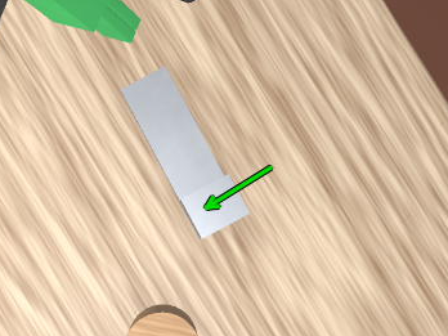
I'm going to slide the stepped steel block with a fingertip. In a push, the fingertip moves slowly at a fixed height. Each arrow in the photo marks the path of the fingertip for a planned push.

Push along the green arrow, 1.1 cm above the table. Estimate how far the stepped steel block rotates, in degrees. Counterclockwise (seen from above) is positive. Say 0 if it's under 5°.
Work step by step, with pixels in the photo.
The push goes from (270, 167) to (206, 207).
In the photo, it goes mostly left.
The center of mass is at (193, 171).
The push's line passes below the center of mass.
Pushing left, below the center of mass, turns it clockwise.
Answer: -41
